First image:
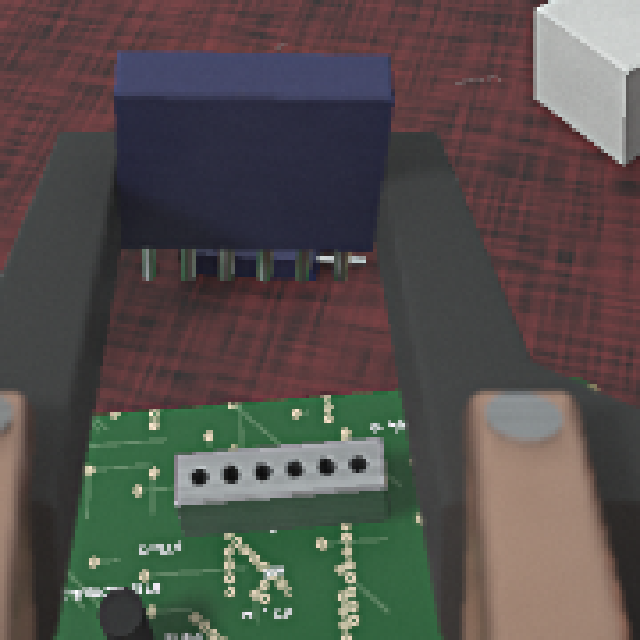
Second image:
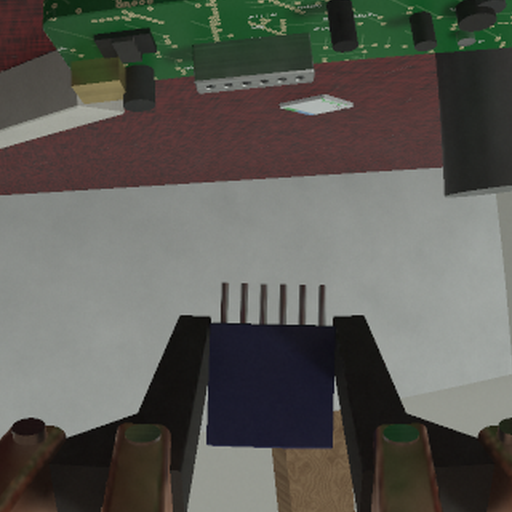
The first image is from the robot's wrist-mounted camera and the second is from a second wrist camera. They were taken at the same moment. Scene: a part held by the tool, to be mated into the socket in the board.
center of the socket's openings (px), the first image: (278, 469)
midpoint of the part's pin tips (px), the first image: (245, 275)
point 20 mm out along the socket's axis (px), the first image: (263, 379)
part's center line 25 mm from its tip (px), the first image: (252, 107)
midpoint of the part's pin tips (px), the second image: (273, 284)
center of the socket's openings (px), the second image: (255, 82)
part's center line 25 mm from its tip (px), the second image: (270, 423)
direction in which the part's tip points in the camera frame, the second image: [0.03, -0.96, 0.28]
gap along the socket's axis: 39.6 mm
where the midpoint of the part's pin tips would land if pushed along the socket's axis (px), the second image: (255, 82)
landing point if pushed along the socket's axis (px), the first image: (278, 469)
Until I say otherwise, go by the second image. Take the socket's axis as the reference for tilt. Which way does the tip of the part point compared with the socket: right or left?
Right
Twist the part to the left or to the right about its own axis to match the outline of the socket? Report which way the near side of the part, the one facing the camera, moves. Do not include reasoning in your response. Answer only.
left
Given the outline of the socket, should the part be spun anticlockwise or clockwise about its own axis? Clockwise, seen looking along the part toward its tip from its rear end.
anticlockwise
